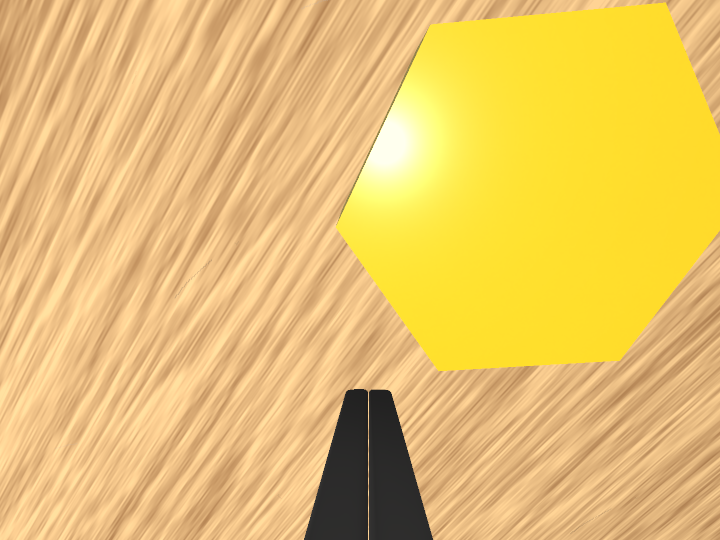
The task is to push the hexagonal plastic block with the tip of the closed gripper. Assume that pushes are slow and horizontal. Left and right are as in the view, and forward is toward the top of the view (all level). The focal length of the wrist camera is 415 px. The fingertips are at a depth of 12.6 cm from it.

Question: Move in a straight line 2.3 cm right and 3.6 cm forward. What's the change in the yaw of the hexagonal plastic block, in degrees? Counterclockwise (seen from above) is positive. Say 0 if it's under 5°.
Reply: 0

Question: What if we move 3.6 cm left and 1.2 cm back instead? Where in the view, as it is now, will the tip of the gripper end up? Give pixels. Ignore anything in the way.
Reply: (254, 429)

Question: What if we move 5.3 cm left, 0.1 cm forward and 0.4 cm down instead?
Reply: (198, 387)

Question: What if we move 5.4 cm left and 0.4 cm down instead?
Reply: (195, 387)

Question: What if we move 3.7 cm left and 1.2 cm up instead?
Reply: (235, 421)
